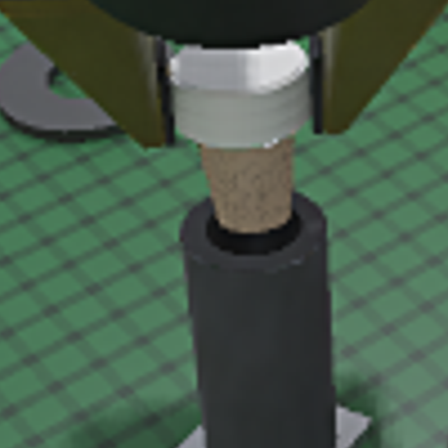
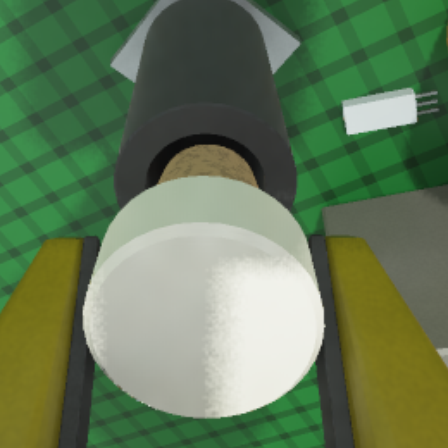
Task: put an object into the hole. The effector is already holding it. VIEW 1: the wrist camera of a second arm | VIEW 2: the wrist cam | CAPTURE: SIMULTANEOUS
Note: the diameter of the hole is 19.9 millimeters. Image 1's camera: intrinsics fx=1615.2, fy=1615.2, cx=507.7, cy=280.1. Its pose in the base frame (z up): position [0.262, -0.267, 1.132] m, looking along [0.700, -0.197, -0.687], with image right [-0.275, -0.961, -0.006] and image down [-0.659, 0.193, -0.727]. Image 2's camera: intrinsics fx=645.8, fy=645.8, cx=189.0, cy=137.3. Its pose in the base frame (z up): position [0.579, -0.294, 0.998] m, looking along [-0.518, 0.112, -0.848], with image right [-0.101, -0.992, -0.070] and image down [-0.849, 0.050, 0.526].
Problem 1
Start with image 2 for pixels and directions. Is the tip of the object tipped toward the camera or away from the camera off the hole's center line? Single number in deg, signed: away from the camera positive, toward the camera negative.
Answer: +5
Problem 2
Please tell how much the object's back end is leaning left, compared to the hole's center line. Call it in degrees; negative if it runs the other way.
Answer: +1
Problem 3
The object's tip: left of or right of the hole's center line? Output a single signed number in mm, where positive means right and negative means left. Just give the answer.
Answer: 0
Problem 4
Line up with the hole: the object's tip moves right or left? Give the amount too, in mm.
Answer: 0 mm
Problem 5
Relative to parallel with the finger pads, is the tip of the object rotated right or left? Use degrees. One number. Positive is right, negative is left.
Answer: +2
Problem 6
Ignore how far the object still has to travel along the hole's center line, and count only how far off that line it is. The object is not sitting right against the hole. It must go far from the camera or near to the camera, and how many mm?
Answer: Far from the camera, by 1 mm.
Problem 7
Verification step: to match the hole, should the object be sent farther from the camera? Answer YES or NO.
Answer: YES
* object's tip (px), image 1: (254, 212)
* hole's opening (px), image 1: (253, 226)
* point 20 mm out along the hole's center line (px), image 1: (247, 146)
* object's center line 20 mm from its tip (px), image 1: (244, 127)
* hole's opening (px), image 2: (205, 187)
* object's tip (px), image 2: (207, 187)
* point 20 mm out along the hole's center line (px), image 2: (205, 265)
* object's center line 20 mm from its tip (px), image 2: (205, 257)
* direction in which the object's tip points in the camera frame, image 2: [0.04, -0.39, 0.92]
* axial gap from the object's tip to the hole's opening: 2 mm
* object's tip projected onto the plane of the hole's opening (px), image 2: (207, 179)
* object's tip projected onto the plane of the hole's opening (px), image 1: (255, 222)
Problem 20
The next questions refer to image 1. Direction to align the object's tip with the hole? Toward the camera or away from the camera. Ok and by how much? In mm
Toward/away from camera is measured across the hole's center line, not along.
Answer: toward, 1 mm
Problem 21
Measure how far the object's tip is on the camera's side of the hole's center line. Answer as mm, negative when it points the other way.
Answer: -1
